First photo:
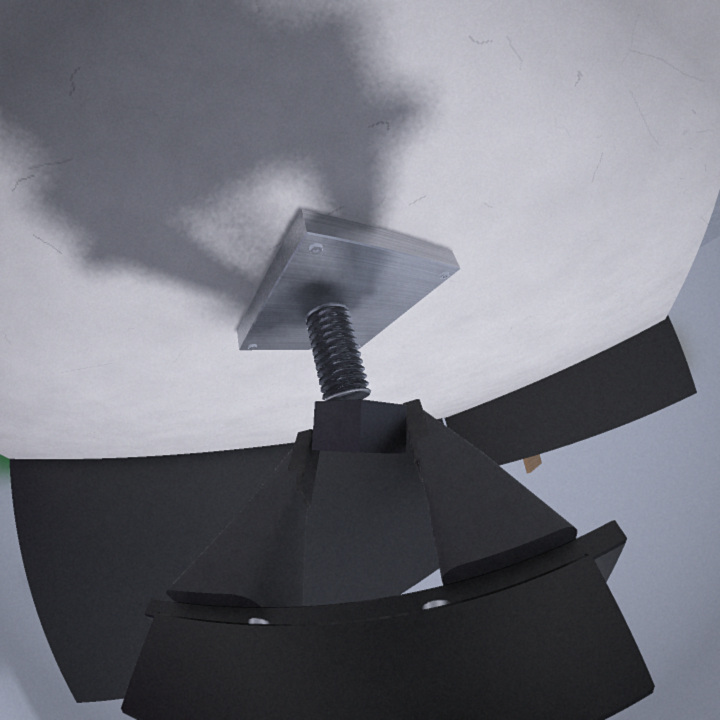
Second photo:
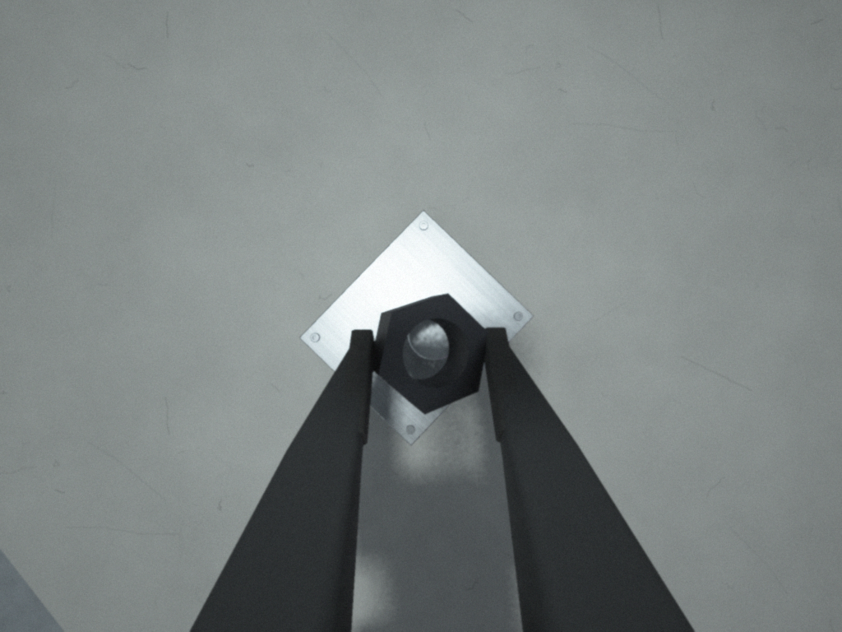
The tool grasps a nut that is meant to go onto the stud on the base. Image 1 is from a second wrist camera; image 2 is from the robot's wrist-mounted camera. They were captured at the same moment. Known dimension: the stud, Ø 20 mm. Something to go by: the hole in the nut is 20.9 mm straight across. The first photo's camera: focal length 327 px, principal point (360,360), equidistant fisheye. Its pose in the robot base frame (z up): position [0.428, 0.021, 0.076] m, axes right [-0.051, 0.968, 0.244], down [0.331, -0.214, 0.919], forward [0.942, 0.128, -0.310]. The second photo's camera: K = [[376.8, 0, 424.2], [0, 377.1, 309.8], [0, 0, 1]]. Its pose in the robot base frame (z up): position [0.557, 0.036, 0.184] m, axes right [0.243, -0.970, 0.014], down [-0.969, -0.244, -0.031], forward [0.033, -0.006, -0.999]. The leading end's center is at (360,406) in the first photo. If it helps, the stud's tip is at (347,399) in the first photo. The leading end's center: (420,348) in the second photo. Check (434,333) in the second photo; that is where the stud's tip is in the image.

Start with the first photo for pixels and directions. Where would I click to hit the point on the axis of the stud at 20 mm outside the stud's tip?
(360,449)
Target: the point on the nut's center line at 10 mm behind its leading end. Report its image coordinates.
(359,433)
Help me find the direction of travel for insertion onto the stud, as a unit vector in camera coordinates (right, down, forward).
[-0.24, -0.92, 0.31]
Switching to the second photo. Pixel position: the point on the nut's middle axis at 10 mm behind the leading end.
(429,351)
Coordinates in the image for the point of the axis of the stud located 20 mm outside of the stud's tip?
(436,335)
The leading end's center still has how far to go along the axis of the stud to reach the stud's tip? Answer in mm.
5.0 mm
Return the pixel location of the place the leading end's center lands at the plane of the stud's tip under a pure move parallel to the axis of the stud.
(420,347)
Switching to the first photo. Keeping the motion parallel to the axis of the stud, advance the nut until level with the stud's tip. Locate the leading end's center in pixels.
(357,394)
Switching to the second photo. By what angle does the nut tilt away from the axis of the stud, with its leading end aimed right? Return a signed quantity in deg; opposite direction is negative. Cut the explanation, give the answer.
-17
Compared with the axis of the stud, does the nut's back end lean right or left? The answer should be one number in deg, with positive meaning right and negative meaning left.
17
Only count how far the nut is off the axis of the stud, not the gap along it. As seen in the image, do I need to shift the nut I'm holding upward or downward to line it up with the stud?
upward
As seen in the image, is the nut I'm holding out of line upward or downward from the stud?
downward
